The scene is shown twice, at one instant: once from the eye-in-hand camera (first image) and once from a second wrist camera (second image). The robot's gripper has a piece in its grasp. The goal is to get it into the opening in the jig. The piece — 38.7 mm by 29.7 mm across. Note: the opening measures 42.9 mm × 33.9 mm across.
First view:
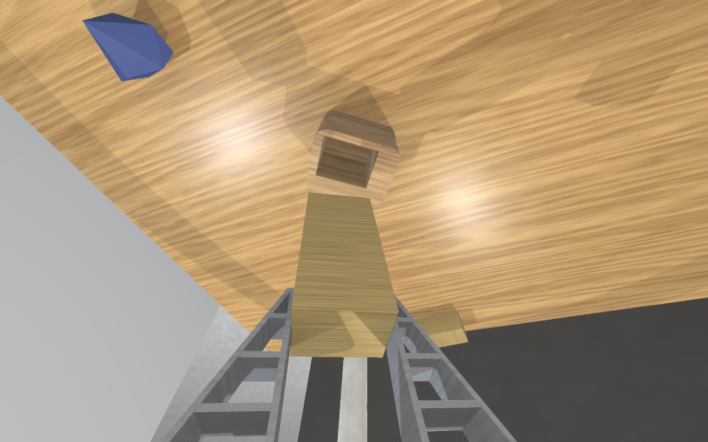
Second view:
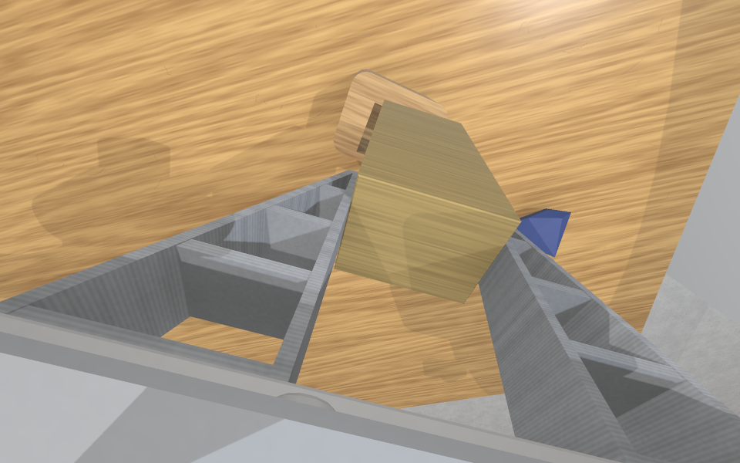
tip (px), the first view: (337, 214)
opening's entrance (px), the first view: (346, 163)
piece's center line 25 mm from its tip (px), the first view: (337, 237)
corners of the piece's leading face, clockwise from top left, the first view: (308, 192), (369, 197), (362, 235), (306, 231)
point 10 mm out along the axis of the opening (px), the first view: (345, 169)
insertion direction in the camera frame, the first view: [0.05, -0.60, 0.80]
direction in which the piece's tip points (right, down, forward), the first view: [-0.07, -0.55, 0.84]
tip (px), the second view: (412, 141)
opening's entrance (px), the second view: (394, 140)
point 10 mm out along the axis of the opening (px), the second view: (395, 143)
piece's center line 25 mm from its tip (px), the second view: (413, 158)
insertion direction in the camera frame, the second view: [-0.02, -0.52, 0.85]
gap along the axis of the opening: 51.7 mm
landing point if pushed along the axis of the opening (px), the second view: (401, 121)
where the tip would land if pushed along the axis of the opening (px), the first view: (343, 177)
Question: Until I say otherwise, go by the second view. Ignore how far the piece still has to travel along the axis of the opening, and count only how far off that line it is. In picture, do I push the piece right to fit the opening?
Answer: No
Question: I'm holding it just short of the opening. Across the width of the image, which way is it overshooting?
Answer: To the right.
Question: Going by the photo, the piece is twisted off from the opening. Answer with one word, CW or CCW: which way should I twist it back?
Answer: CW
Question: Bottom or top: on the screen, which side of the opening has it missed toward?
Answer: top
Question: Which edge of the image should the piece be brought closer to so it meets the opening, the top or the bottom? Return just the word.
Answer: bottom
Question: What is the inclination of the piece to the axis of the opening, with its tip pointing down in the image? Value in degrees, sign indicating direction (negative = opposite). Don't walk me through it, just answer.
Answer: -3
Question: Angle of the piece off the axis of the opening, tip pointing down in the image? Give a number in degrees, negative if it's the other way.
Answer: -3
